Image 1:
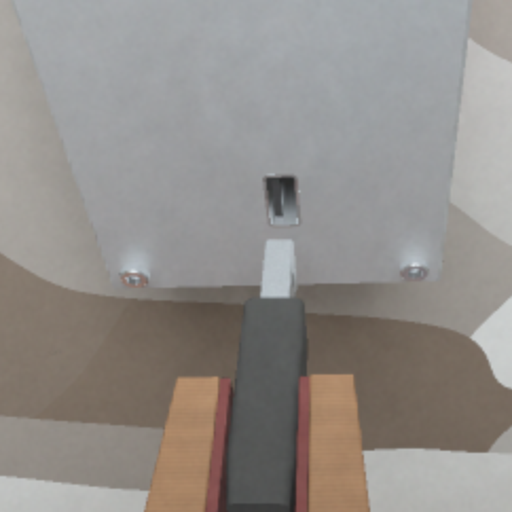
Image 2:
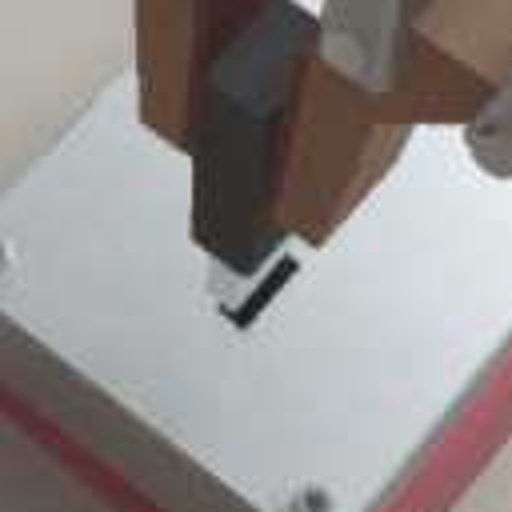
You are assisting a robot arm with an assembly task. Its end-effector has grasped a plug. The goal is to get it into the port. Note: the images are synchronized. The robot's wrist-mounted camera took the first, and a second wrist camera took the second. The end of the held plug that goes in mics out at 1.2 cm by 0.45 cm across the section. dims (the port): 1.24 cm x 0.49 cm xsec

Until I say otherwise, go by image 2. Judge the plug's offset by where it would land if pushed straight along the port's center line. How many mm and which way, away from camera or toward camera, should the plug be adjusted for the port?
3.0 mm away from the camera.
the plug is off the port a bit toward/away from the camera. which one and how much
toward, 3.0 mm
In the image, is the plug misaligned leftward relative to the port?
Yes
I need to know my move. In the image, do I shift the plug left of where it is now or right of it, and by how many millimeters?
Right of it, 1.6 mm
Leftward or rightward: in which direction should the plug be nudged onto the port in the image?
Rightward
